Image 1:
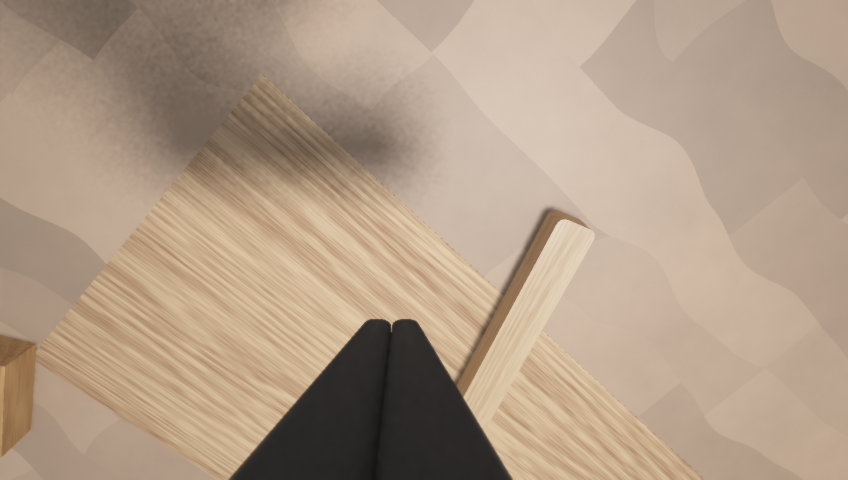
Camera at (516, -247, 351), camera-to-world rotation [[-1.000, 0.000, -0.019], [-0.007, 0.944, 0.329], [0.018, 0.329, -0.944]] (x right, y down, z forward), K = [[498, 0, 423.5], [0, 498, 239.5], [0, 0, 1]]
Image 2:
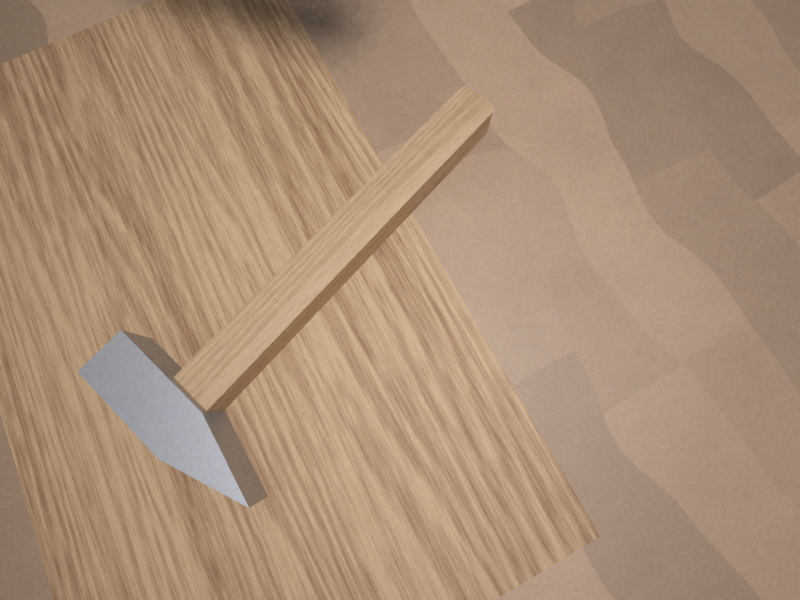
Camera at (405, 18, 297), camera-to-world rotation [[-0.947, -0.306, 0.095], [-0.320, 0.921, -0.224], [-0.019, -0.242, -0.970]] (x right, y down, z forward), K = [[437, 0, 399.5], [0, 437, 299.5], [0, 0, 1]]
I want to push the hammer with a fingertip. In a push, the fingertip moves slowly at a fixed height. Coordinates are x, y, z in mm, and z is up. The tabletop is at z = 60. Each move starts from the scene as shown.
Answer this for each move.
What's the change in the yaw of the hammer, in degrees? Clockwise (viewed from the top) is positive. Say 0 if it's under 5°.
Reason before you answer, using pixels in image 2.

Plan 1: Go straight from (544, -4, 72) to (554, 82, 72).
Center of mass: (195, 387)
Path: (176, 285) to (83, 437)
Looking along the push, its line passes 38 mm right of the center of mass.
Pushing on the right turns it counterclockwise.
Answer: -54

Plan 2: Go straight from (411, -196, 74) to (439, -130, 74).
Center of mass: (195, 387)
Path: (511, 61) to (434, 140)
The line of the push goes through the center of mass.
That leaves almost no lever to turn it.
Answer: 0

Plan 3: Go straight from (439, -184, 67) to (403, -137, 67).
Center of mass: (195, 387)
Path: (460, 74) to (495, 154)
Looking along the push, its line passes 194 mm left of the center of mass.
Pushing on the left turns it clockwise.
Answer: 10

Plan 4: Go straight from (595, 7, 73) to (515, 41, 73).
Center of mass: (195, 387)
Path: (84, 275) to (189, 382)
The line of the push goes through the center of mass.
That leaves almost no lever to turn it.
Answer: 0
